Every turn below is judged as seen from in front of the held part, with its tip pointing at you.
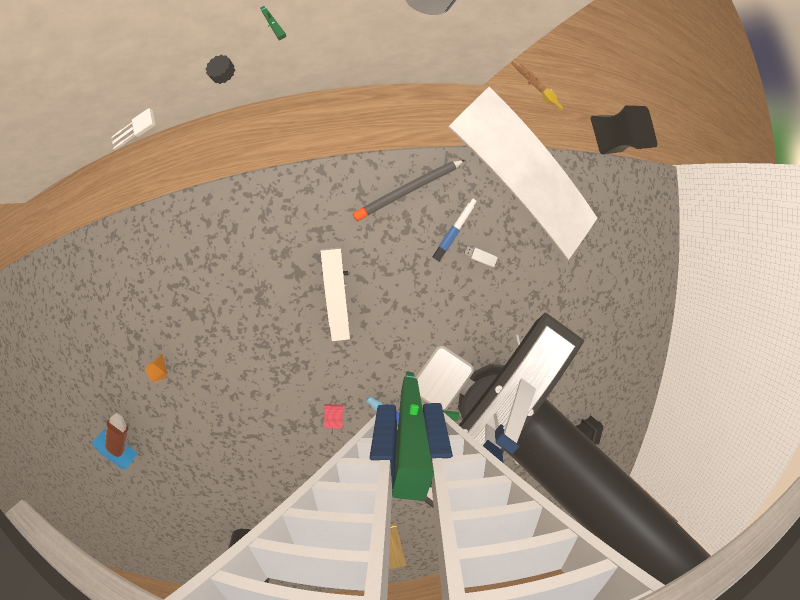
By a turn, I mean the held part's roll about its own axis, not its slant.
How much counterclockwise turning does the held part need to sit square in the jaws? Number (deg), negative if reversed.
-12
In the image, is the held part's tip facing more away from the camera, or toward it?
away
